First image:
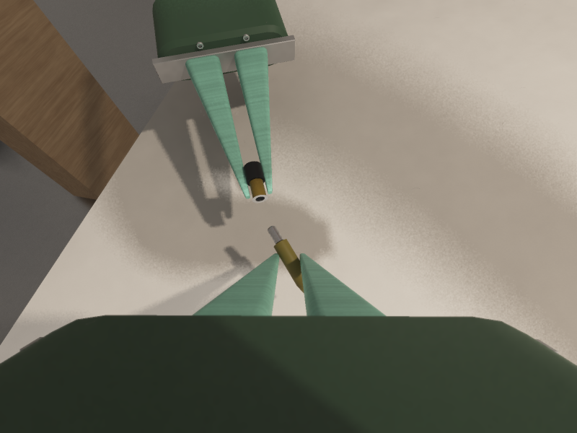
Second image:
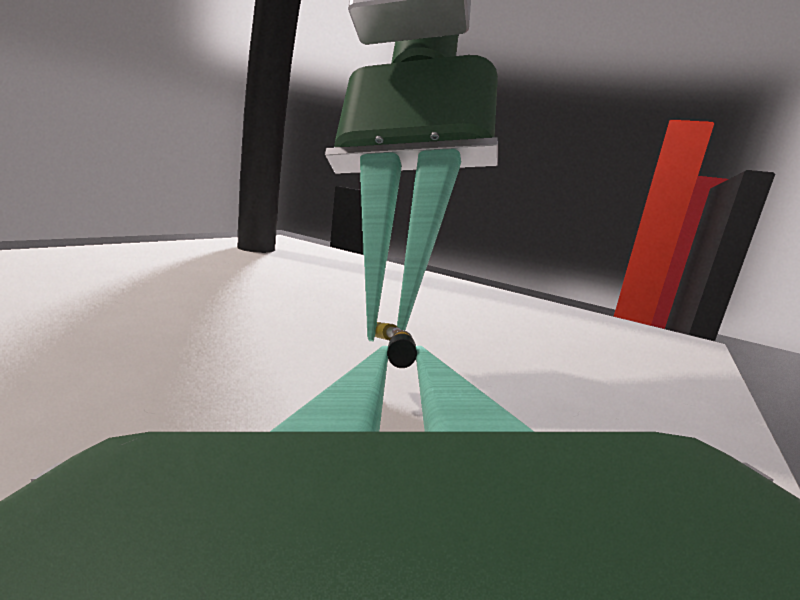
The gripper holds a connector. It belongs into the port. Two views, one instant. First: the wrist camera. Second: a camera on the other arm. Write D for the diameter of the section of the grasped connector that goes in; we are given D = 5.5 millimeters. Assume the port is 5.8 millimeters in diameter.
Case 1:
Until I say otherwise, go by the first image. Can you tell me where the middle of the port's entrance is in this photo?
[260, 198]
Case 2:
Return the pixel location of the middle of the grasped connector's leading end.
[270, 227]
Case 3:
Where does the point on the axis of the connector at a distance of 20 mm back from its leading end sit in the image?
[288, 256]
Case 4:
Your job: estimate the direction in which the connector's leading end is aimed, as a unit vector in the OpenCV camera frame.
[-0.51, -0.83, 0.22]
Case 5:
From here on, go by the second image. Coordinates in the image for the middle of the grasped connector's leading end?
[397, 333]
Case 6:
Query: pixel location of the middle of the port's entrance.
[402, 341]
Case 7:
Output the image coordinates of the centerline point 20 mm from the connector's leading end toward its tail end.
[386, 331]
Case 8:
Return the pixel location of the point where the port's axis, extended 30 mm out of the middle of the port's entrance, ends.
[402, 329]
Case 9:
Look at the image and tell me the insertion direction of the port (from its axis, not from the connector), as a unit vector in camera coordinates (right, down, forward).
[0.00, 0.13, -0.99]
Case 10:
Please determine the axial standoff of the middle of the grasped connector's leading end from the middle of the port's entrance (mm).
19.6
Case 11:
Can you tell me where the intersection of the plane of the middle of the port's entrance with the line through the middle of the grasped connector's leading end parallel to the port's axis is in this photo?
[396, 341]
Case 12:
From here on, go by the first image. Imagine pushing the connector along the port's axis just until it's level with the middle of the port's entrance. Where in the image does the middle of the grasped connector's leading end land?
[263, 198]
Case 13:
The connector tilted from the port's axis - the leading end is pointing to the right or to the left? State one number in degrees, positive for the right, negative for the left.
-16.9
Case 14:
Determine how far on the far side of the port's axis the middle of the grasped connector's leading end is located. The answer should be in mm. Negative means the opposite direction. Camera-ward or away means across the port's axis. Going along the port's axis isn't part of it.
0.3
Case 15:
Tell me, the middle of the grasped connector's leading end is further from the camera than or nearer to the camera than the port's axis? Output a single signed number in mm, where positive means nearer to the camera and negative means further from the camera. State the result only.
-0.3
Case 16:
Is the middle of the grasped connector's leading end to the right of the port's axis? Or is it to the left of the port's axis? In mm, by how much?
2.2 mm right
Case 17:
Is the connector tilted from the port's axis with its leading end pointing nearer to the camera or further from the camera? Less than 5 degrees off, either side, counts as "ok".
nearer
